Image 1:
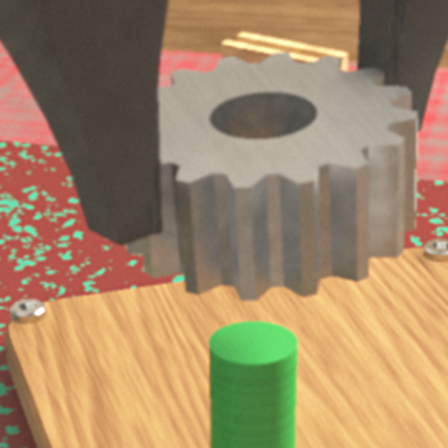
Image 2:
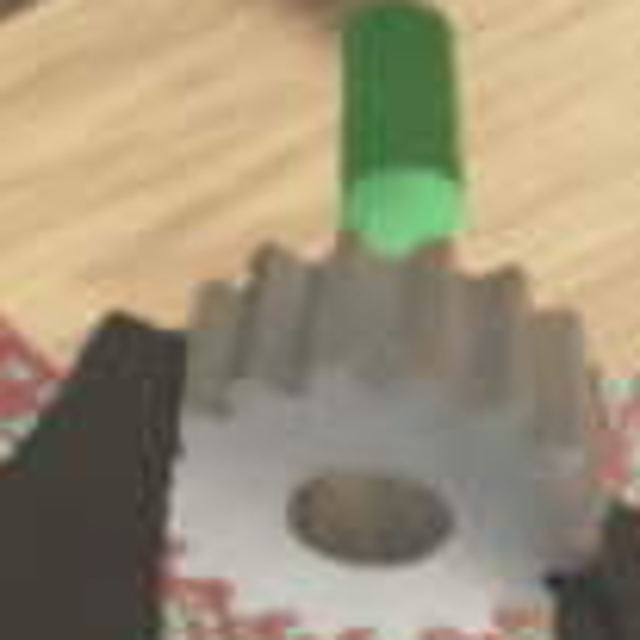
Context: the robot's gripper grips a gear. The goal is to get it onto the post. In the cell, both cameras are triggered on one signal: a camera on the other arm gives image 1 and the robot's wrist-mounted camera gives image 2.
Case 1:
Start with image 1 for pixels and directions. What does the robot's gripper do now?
Swing the gear's rear end 3 deg right and 4 deg away from the camera, pivoting on its leading end. Move the gear 2.0 mm left and 2.6 mm away from the camera. Then guide it straight on.
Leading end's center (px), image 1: [268, 224]
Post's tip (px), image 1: [253, 342]
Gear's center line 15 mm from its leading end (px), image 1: [263, 120]
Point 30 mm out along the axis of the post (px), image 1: [253, 141]
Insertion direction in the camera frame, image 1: [0.03, 0.83, 0.56]
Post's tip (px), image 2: [403, 217]
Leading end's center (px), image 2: [383, 384]
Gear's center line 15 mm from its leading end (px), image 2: [369, 514]
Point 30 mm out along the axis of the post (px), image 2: [408, 457]
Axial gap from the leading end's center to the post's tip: 19.4 mm
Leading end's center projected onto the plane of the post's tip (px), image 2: [382, 237]
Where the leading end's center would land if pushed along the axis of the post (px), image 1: [267, 351]
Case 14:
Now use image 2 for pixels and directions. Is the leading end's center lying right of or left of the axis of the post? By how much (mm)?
Left, 2.0 mm
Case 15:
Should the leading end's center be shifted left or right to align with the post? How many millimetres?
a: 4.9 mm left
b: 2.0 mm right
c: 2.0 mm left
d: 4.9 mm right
b
